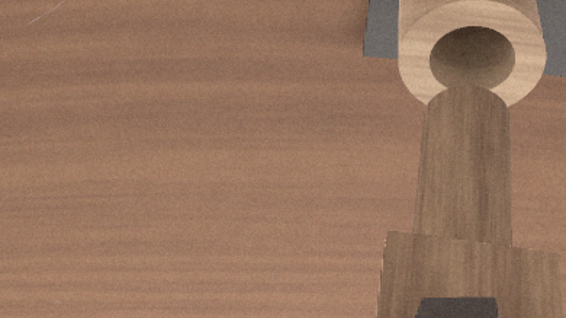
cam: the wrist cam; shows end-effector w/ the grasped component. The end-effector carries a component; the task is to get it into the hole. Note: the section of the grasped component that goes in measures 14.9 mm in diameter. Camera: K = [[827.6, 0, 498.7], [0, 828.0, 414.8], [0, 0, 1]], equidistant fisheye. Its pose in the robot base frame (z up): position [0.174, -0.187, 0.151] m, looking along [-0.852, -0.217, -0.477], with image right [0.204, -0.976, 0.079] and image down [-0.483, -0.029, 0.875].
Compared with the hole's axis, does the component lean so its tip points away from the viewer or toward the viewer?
Away
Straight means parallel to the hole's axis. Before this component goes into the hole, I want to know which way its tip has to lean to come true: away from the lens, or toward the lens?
Toward the lens
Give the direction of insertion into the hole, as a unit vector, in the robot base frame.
[0.00, 0.00, -1.00]
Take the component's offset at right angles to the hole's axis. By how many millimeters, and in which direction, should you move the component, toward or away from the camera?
3.0 mm toward the camera
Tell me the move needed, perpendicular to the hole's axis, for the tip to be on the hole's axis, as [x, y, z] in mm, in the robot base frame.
[3.3, -1.1, 0.0]
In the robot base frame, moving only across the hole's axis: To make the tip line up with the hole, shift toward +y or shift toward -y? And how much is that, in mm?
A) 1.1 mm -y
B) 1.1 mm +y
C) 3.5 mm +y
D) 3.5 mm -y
A
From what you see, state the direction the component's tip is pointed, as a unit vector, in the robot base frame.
[-0.03, -0.09, -1.00]
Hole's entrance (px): [472, 60]
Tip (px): [467, 119]
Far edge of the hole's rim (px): [475, 93]
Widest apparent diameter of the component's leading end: 87 px
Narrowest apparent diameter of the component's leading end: 66 px
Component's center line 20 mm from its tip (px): [463, 199]
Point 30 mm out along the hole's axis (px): [483, 174]
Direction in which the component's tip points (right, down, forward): [0.00, -0.86, 0.52]
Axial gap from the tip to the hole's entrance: 13.0 mm
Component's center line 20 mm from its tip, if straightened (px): [474, 202]
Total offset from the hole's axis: 3.5 mm
